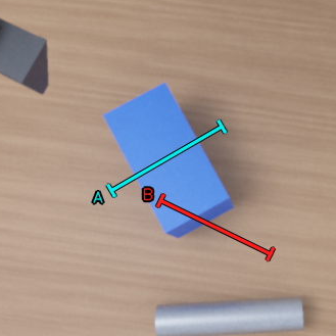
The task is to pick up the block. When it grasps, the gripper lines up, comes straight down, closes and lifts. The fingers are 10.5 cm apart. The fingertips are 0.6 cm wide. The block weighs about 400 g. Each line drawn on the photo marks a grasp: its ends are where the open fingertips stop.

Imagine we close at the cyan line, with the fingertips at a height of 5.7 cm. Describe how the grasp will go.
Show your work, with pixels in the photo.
Open fingertips: [111, 190] and [221, 126]
Way in: clear.
The fingers overlap it by 1.2 cm from their tips.
Width at the pads: 5.7 cm
Once gripped, the pads press on it head-on.
Weight: about 400 g
Center of mass: [172, 164], 0.1 cm horizontally from the middle of where it's gripped
The pads can hold that.
Answer: It's held firmly, and lifts cleanly.
